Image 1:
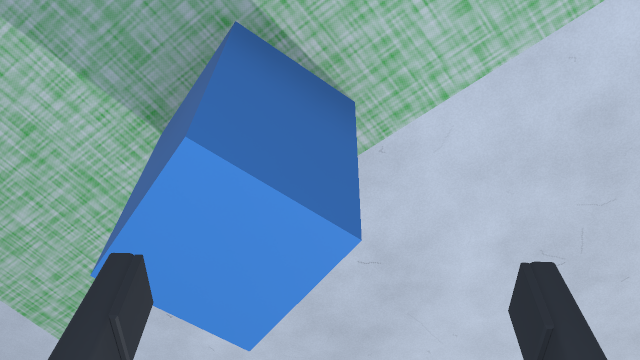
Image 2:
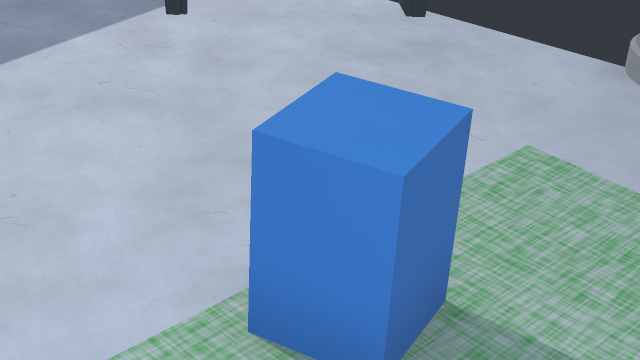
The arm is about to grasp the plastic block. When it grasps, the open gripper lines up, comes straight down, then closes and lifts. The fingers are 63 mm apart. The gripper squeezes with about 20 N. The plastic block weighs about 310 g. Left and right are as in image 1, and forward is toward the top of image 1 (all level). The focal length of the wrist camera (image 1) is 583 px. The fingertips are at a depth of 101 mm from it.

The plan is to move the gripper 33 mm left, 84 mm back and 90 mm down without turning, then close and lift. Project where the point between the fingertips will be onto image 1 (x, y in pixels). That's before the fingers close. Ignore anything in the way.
[245, 273]

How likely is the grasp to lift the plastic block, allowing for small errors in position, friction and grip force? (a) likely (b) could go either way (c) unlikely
c
